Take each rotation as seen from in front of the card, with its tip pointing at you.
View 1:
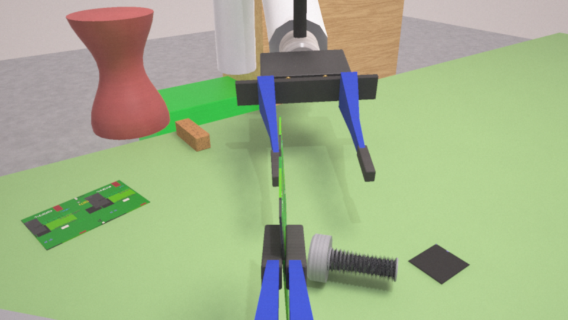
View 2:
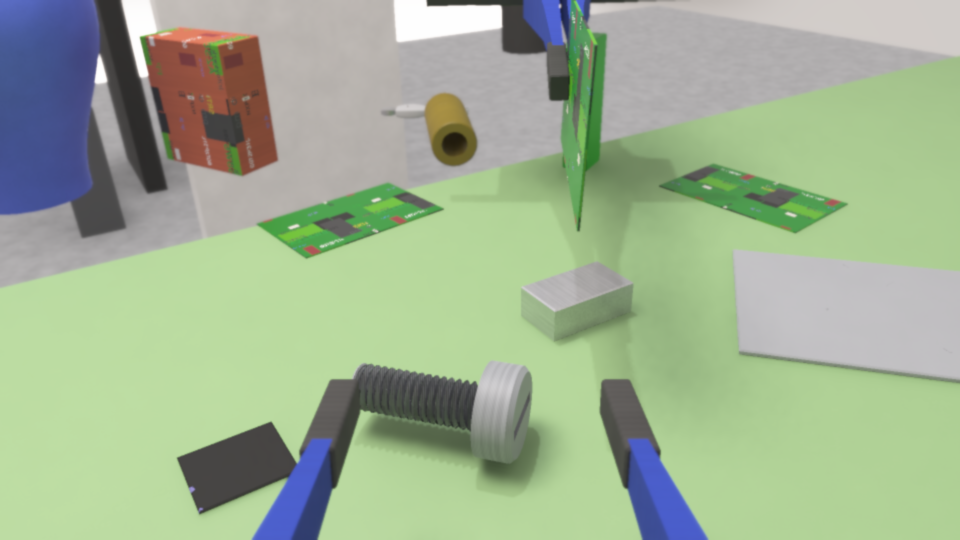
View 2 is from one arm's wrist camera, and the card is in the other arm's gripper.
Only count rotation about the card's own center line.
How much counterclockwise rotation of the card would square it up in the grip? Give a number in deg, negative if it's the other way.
3
